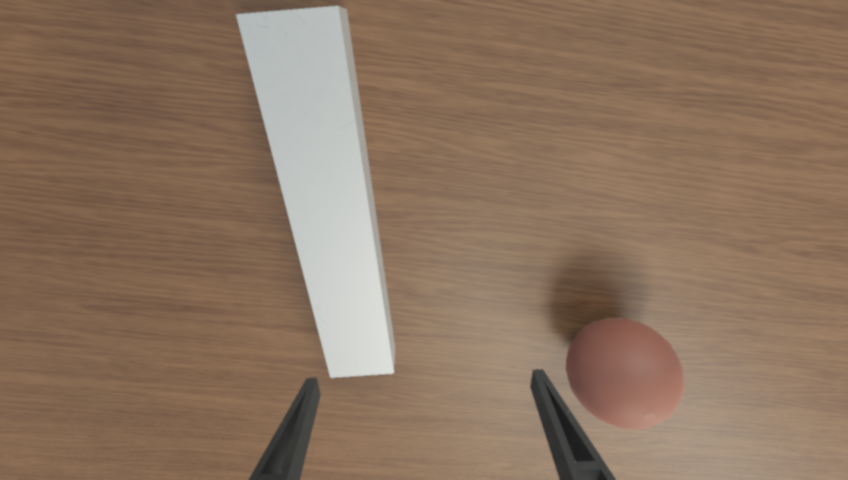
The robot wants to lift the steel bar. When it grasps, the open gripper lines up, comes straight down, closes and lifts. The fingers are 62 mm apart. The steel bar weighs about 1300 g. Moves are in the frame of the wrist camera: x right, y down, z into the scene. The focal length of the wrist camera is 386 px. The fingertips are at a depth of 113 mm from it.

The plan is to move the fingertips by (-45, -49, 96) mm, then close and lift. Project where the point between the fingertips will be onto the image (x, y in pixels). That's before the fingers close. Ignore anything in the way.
(341, 225)

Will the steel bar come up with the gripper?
Yes.

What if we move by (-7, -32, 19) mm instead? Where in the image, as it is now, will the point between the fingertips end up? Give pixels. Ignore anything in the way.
(404, 268)

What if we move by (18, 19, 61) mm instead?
(464, 375)

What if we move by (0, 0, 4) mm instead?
(425, 377)

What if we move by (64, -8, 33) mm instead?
(593, 327)
